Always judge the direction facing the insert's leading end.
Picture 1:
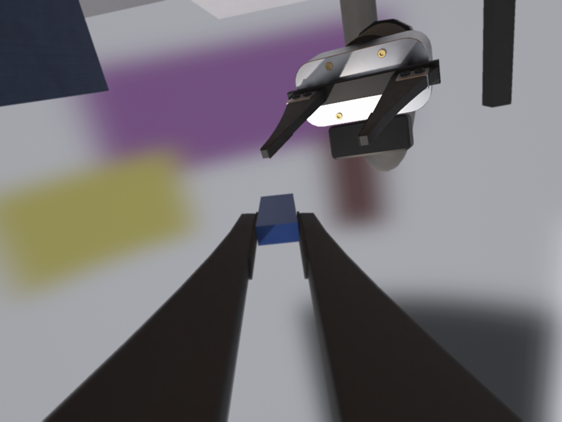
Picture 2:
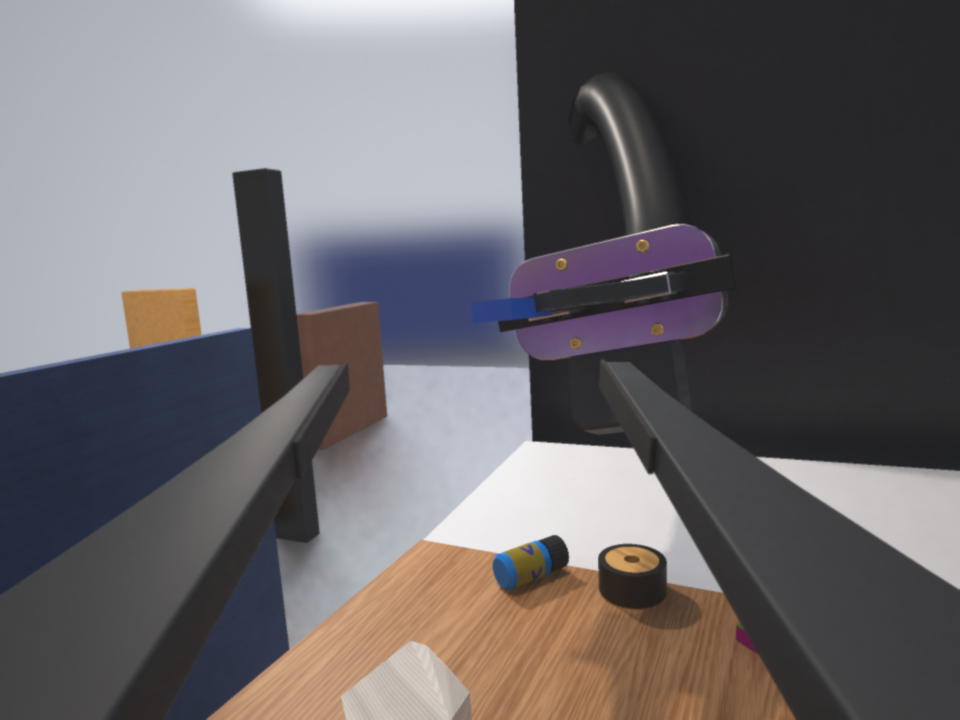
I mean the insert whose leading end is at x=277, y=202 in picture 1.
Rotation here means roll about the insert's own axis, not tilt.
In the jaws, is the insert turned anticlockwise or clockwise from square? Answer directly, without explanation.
clockwise
